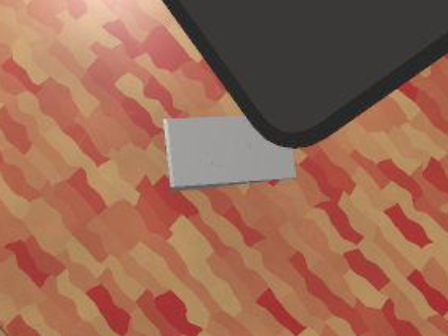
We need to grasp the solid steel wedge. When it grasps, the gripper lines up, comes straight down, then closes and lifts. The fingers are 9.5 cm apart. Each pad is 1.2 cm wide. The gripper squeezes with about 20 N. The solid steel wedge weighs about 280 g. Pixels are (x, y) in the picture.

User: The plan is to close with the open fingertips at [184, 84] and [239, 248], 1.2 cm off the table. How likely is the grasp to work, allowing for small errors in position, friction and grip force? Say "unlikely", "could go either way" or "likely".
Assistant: likely
